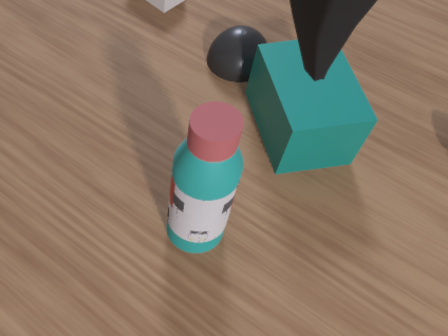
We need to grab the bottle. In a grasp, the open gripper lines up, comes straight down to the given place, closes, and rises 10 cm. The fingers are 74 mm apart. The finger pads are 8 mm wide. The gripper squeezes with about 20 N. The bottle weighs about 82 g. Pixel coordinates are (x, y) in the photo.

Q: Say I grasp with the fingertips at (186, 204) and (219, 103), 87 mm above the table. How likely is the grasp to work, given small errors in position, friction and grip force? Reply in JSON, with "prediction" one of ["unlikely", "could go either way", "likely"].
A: {"prediction": "likely"}
